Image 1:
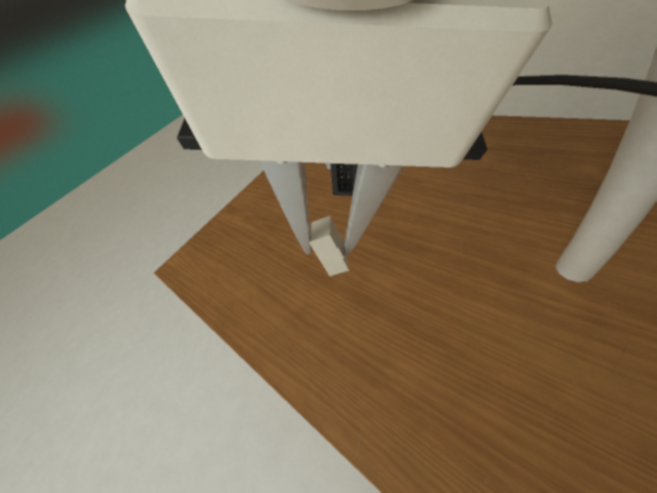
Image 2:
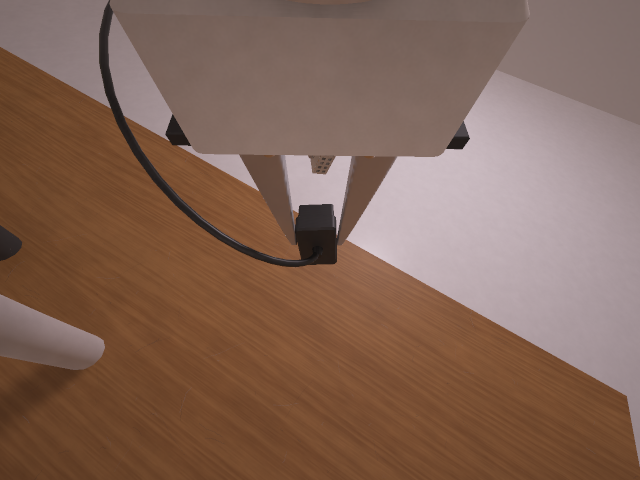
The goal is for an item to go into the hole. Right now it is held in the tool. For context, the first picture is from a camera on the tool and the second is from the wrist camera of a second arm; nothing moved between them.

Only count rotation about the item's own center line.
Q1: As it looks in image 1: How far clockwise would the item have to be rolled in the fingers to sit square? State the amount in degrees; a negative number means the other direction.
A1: 25
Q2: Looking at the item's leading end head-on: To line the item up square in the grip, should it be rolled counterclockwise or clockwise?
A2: counterclockwise
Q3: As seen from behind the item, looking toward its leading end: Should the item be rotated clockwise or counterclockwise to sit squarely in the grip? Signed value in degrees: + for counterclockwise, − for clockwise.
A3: -25
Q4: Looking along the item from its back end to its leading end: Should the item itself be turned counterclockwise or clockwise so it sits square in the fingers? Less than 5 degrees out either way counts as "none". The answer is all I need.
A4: clockwise
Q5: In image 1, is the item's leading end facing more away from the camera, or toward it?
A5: away
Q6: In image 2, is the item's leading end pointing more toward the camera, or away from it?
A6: toward
